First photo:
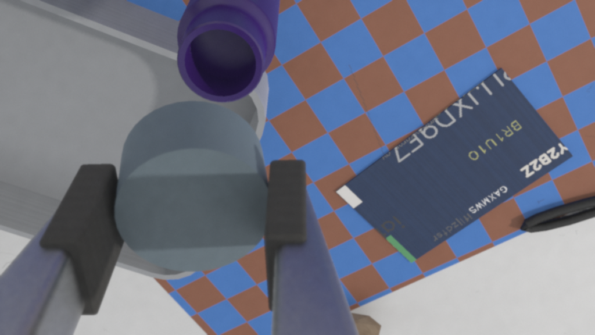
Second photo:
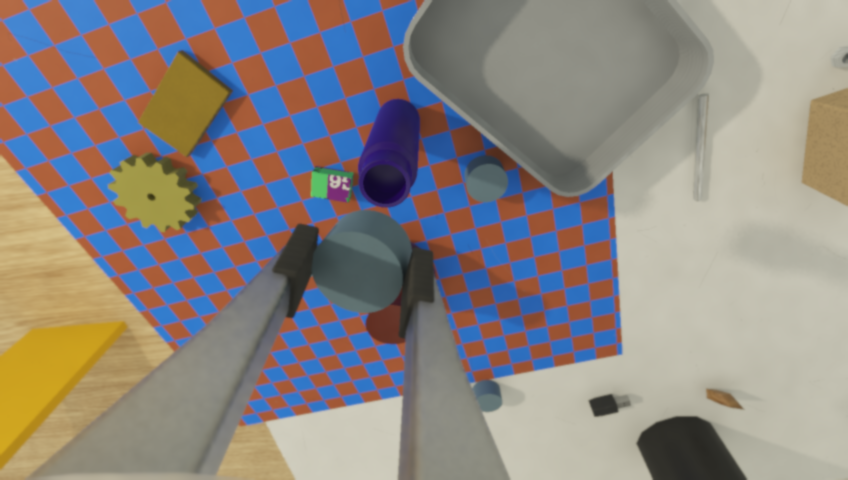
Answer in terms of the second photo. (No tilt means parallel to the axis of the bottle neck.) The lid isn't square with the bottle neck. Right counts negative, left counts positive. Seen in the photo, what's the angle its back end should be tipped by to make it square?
-8°

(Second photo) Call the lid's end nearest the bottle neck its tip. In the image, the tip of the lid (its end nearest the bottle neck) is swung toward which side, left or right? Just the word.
right

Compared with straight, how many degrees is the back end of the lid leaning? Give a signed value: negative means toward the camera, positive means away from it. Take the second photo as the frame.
-4°

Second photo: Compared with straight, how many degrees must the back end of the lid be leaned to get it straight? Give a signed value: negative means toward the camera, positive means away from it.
+4°

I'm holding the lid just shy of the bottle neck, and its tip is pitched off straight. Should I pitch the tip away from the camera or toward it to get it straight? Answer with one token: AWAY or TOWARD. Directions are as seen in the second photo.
TOWARD
